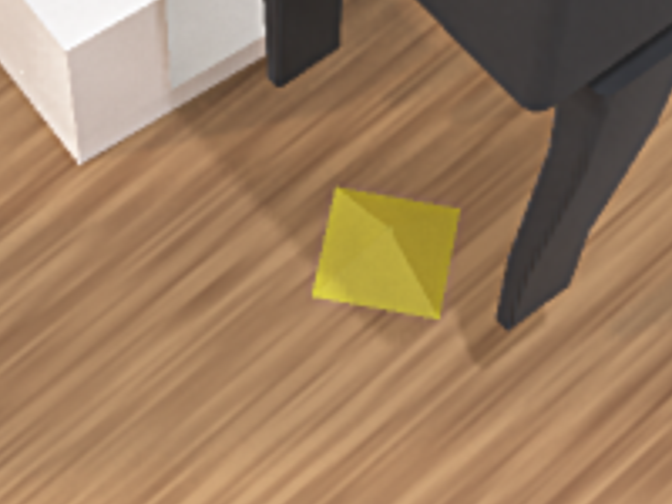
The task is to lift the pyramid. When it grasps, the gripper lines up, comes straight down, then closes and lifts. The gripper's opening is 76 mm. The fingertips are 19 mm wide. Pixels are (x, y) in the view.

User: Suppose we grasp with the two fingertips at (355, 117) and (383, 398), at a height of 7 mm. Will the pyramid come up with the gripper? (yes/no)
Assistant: no
